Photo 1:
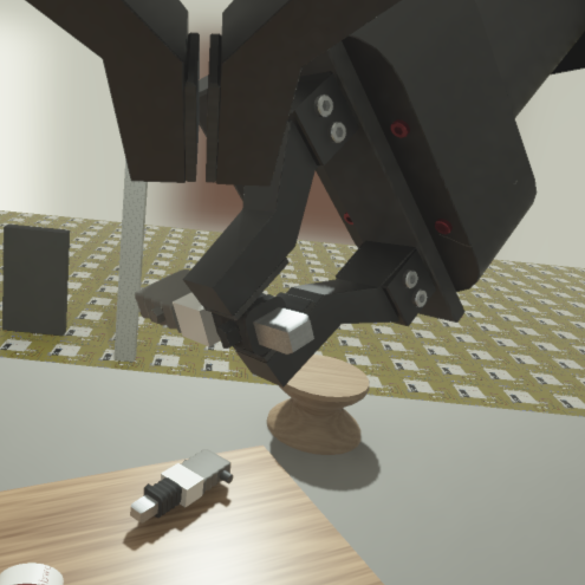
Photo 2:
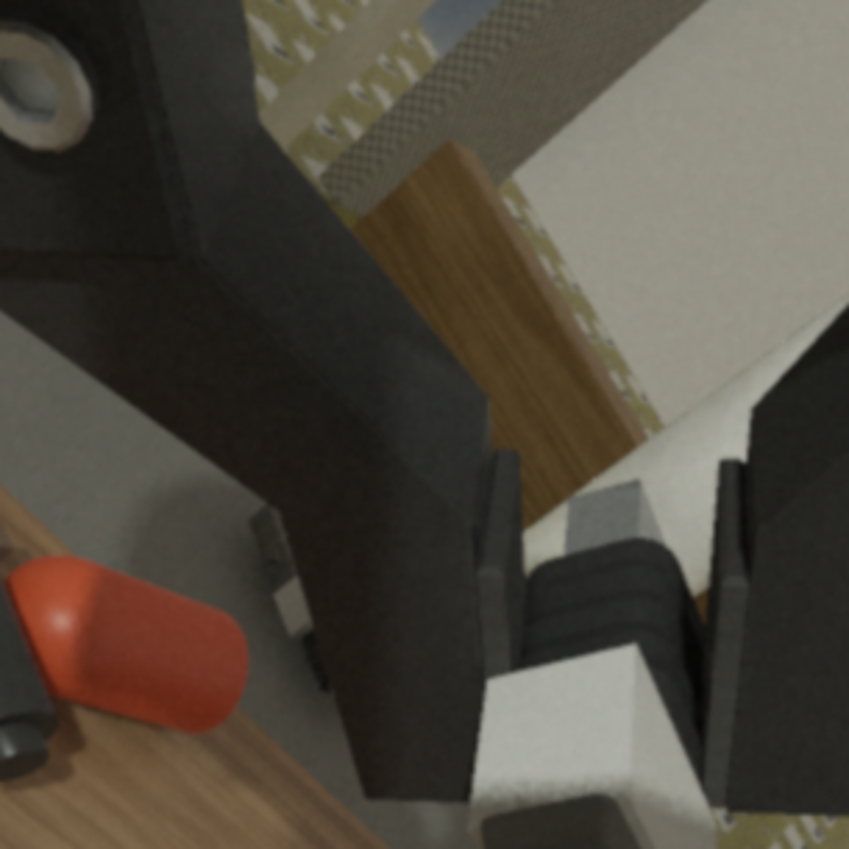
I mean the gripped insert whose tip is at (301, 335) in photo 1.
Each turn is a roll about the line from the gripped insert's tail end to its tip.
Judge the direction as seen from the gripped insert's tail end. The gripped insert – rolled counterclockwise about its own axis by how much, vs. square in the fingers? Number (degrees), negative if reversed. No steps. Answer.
20.5

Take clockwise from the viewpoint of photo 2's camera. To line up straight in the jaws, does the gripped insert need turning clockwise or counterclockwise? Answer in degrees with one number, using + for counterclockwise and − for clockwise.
-20.5

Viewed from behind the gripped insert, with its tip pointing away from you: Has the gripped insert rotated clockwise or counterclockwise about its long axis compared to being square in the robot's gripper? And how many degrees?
Counterclockwise, 20.5°
